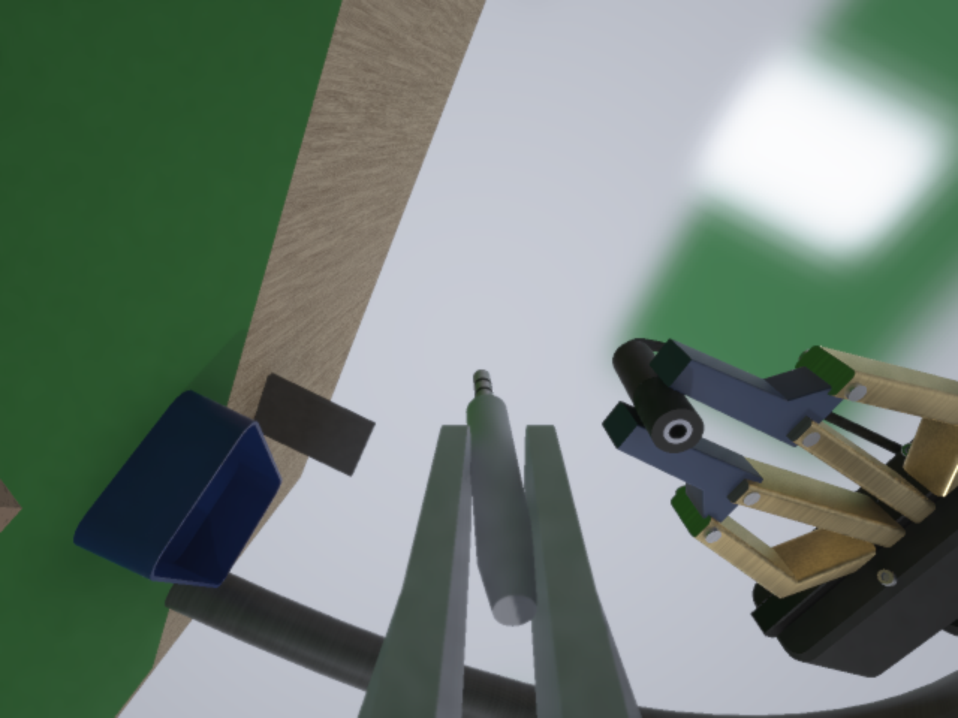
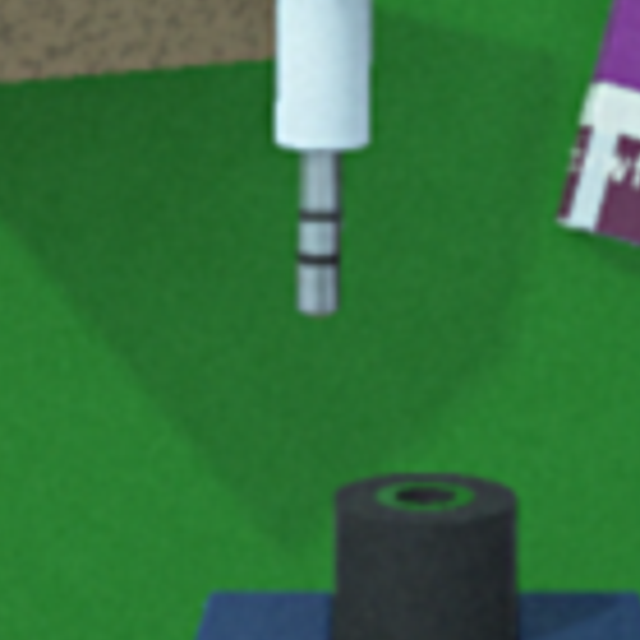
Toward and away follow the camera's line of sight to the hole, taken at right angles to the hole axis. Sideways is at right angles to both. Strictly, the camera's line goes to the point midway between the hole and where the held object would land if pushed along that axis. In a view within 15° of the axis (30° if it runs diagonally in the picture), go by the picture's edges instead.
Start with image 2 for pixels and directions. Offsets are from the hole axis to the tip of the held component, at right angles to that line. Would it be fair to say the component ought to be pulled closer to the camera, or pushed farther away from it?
pulled
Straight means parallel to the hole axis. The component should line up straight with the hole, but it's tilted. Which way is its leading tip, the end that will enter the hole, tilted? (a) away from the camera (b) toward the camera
a
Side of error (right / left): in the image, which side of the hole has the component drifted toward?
Left
